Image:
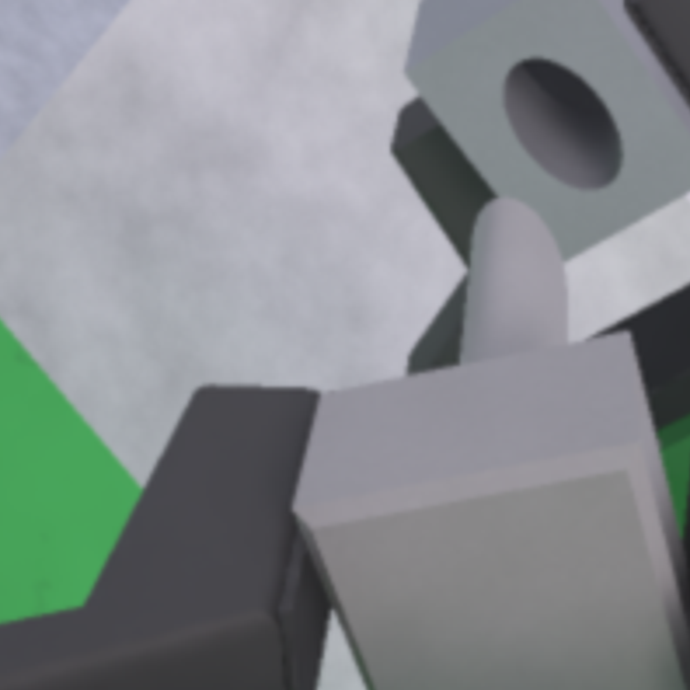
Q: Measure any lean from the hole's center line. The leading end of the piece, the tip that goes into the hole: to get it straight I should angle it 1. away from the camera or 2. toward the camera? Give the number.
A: 2

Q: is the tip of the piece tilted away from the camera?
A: yes

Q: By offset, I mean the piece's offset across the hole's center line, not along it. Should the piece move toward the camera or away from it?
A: toward

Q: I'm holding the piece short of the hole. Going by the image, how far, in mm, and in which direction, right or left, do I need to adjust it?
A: 4.0 mm, right

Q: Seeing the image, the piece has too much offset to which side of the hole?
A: The left

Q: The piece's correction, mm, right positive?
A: 4.0 mm

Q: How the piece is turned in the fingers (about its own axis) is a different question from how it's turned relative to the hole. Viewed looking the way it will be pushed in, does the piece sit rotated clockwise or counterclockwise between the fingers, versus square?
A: counterclockwise

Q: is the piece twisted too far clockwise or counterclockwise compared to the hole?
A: clockwise
